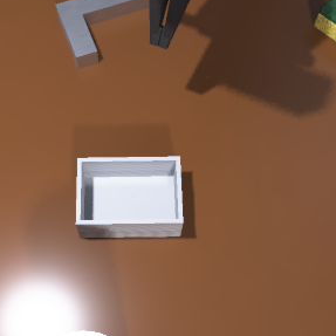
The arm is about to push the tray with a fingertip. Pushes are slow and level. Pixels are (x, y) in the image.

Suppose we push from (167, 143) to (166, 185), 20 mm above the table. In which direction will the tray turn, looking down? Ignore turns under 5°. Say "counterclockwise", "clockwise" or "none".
clockwise
